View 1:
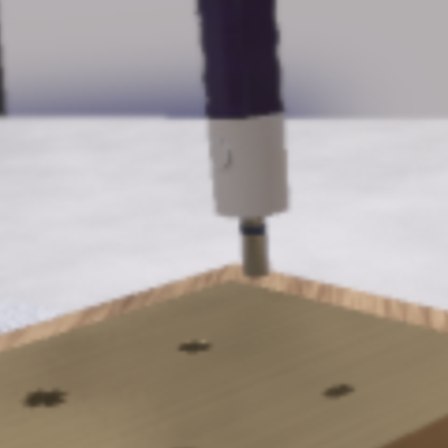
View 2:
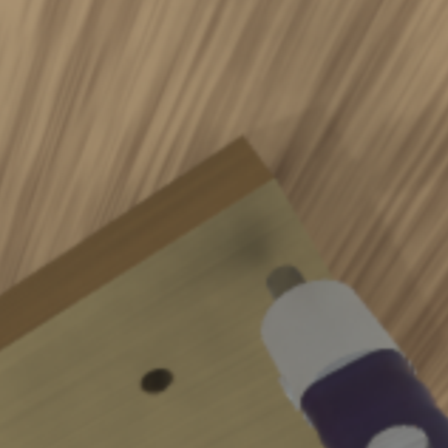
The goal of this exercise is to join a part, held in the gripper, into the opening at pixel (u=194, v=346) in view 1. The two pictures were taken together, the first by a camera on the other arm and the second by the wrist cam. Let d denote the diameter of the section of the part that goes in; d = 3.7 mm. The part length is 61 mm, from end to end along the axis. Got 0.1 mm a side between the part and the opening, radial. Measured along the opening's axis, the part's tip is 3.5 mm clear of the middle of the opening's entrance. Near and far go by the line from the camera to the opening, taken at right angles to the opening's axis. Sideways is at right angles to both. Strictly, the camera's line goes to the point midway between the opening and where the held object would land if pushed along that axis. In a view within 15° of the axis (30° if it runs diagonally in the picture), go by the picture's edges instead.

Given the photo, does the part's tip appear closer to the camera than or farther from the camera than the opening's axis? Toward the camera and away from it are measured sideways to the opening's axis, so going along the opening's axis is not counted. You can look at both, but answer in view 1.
farther
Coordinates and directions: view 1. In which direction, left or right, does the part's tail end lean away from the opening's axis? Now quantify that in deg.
left, 1°
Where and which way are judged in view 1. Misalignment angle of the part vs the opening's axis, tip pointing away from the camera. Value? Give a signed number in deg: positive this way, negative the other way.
-1
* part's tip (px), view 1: [256, 274]
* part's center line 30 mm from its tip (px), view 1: [240, 52]
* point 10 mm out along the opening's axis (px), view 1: [189, 266]
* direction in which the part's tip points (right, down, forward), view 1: [0.09, 0.99, 0.12]
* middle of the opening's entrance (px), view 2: [157, 382]
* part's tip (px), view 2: [282, 279]
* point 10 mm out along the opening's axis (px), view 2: [177, 432]
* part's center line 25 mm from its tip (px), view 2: [371, 414]
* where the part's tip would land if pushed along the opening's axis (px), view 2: [272, 262]
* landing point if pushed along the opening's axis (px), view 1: [258, 299]
